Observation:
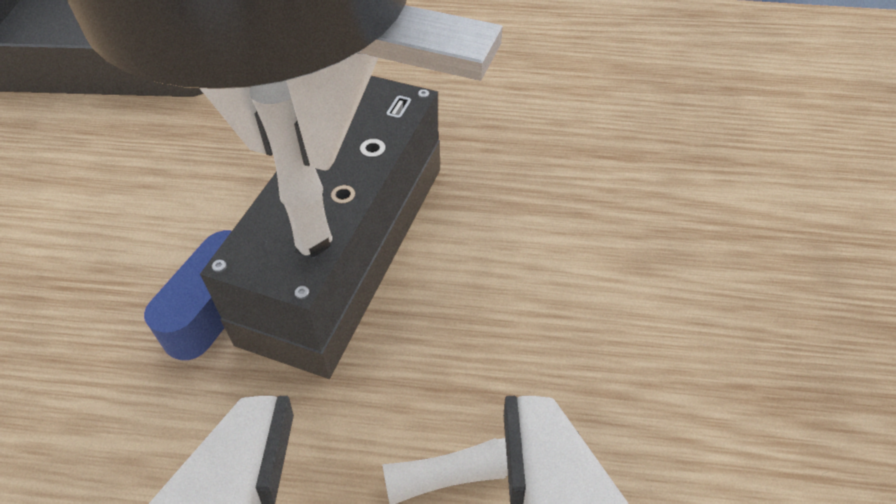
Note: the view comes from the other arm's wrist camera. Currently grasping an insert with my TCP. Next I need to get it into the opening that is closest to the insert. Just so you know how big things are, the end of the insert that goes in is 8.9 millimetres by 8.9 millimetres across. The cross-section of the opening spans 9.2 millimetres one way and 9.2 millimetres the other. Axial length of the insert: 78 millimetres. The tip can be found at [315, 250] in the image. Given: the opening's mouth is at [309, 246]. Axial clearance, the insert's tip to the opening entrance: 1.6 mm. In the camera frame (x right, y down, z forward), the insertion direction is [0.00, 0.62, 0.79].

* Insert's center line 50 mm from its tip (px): [292, 156]
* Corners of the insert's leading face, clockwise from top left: [307, 249], [317, 244], [324, 251], [314, 257]
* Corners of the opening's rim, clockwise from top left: [304, 235], [325, 241], [314, 258], [293, 252]
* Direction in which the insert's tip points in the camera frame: [0.00, 0.62, 0.79]
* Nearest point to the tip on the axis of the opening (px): [308, 244]
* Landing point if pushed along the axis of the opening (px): [316, 253]

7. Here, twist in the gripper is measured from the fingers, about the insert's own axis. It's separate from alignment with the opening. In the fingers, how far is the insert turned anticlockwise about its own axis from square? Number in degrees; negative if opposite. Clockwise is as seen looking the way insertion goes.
-30

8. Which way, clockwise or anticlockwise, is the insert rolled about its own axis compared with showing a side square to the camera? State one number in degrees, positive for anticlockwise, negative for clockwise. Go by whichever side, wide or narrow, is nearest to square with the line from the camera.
+22

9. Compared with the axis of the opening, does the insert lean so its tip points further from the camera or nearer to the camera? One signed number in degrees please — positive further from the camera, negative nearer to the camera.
0

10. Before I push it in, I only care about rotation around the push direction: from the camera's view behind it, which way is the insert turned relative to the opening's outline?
Clockwise

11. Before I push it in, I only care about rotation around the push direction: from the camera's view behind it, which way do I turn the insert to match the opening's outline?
Counterclockwise

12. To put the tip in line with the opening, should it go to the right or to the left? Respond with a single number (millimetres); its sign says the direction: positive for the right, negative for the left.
-2.1

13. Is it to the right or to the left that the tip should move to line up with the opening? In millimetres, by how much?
Left, 2.1 mm

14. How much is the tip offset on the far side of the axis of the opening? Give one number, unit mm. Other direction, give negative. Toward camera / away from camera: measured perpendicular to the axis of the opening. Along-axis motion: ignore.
-3.9

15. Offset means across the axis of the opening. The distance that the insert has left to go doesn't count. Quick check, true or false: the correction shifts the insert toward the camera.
False
